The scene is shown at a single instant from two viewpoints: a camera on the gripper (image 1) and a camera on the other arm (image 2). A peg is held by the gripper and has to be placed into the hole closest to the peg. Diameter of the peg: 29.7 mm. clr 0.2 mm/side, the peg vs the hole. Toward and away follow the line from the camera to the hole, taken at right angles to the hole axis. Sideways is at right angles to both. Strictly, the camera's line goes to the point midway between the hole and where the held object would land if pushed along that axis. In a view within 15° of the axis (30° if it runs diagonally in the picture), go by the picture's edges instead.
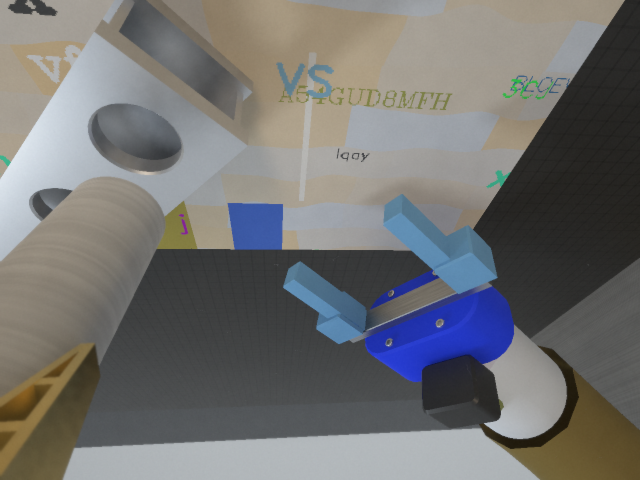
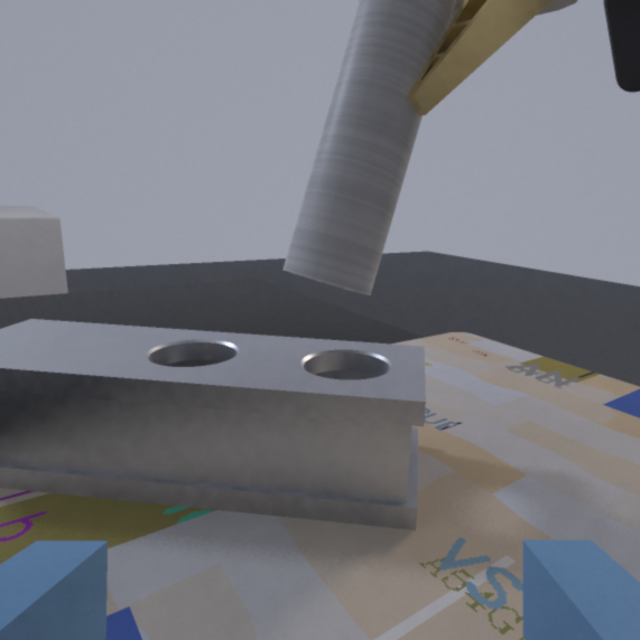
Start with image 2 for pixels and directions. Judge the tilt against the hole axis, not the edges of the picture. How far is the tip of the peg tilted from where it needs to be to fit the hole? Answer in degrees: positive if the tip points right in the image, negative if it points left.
-14°

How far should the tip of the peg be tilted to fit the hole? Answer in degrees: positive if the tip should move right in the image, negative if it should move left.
+14°

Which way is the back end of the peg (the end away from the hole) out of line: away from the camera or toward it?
Away from the camera

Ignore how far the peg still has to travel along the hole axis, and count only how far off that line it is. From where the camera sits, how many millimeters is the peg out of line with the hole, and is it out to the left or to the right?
7.5 mm, to the left

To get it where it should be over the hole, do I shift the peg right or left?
right

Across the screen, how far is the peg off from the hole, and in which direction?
7.5 mm to the left

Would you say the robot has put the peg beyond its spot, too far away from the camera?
No

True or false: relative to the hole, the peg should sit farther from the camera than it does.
True

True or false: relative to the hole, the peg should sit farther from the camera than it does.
True
